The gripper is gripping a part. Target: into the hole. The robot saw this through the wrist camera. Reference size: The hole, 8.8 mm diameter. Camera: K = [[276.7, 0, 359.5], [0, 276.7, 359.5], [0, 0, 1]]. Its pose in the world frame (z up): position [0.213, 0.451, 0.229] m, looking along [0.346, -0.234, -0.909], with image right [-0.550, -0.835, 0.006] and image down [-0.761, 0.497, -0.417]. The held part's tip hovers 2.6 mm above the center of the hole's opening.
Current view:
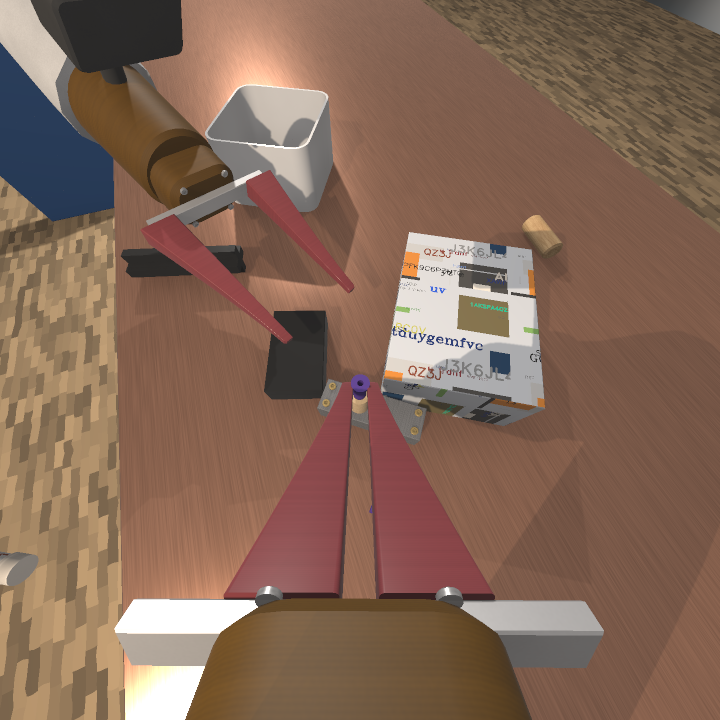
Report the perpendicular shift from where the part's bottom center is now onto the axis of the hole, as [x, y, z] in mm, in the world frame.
[0.6, -0.4, 0.0]

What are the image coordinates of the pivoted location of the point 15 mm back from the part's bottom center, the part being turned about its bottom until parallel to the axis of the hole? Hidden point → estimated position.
(359, 386)

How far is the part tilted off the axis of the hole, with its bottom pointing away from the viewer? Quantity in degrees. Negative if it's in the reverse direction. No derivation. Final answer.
-1

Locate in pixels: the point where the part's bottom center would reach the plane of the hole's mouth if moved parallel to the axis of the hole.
(359, 394)

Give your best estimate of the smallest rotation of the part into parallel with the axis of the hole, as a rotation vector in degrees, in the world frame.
[-2, 0, 0]

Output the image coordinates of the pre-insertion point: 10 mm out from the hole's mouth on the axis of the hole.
(359, 389)

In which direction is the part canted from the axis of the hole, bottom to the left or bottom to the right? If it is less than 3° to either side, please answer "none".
none

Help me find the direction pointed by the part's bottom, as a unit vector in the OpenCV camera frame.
[-0.03, 0.43, 0.90]

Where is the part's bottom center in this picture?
(359, 393)

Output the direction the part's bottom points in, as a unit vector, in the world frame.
[-0.01, 0.03, -1.00]

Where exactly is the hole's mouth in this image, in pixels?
(359, 393)

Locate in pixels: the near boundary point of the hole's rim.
(359, 400)

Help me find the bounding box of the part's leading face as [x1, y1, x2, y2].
[353, 387, 365, 399]

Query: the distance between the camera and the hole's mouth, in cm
18.9 cm
